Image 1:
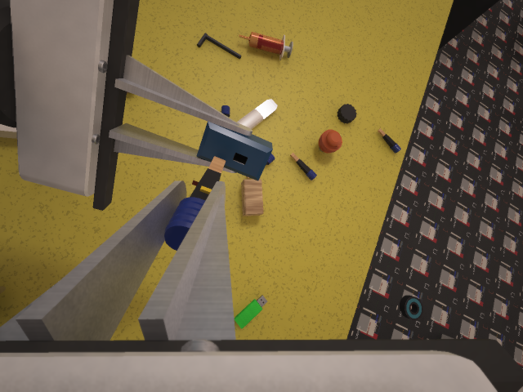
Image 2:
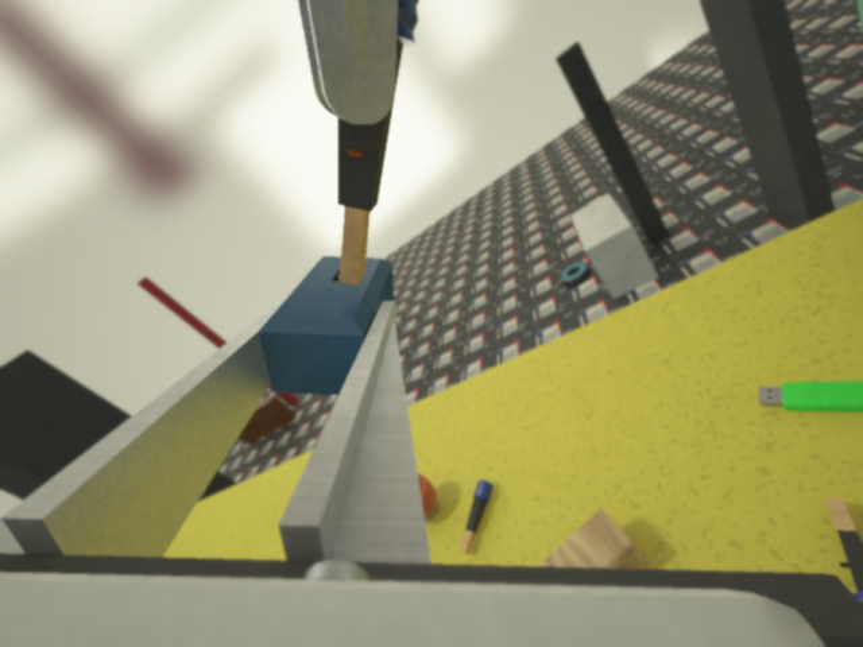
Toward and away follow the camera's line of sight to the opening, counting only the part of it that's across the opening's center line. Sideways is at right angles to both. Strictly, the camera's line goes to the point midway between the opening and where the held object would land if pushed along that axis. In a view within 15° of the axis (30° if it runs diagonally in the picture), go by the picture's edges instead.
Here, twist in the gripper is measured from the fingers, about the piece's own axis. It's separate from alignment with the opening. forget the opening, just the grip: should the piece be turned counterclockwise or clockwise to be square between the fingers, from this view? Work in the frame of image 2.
counterclockwise
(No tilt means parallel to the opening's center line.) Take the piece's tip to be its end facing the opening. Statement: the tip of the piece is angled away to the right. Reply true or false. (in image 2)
false
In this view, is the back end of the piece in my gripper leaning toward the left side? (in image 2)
No
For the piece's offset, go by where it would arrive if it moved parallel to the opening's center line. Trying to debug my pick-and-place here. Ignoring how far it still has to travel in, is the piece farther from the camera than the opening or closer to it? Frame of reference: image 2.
Closer
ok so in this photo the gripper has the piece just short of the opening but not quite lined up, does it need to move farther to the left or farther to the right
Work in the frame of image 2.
farther to the left
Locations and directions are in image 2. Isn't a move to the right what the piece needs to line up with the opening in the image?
No
